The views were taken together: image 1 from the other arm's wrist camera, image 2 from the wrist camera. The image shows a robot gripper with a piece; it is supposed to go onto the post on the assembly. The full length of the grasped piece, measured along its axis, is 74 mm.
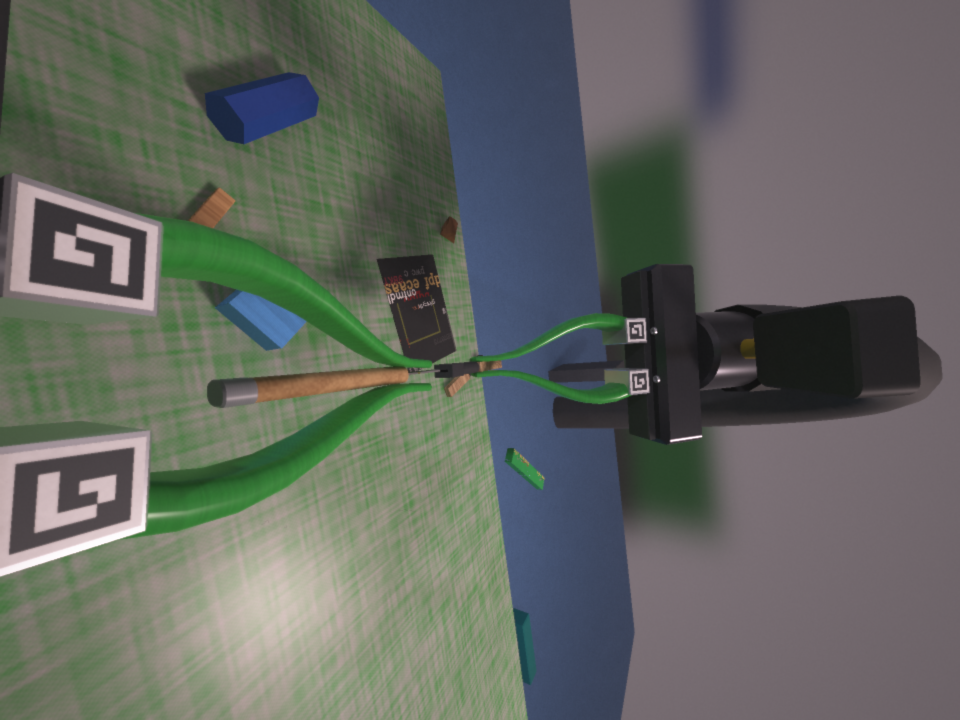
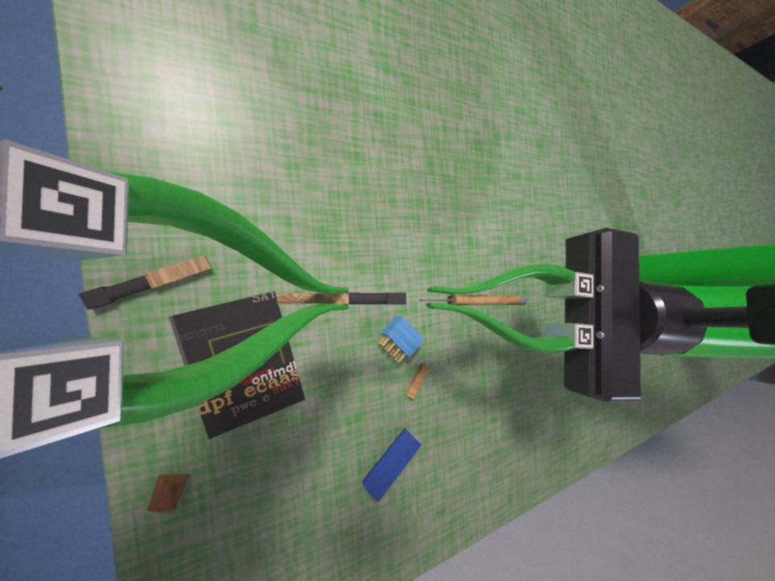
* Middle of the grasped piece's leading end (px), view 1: (443, 371)
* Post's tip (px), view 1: (435, 370)
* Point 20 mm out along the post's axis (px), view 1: (459, 368)
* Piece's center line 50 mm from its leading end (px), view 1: (481, 365)
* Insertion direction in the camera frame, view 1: [-0.54, 0.04, -0.84]
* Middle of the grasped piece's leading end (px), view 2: (403, 298)
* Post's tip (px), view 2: (421, 300)
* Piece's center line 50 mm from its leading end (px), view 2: (322, 298)
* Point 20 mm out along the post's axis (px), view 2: (393, 300)
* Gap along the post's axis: 10.8 mm
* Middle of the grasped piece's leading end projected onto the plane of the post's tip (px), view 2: (418, 298)
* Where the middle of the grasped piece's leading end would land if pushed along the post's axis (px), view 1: (429, 372)
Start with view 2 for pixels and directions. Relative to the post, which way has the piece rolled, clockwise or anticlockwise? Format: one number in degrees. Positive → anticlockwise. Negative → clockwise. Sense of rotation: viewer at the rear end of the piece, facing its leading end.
-2
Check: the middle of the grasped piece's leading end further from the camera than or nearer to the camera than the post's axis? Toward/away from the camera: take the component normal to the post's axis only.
Further
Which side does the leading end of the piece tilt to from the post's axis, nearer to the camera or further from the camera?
Nearer
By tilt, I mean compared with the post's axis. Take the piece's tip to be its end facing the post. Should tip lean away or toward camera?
away
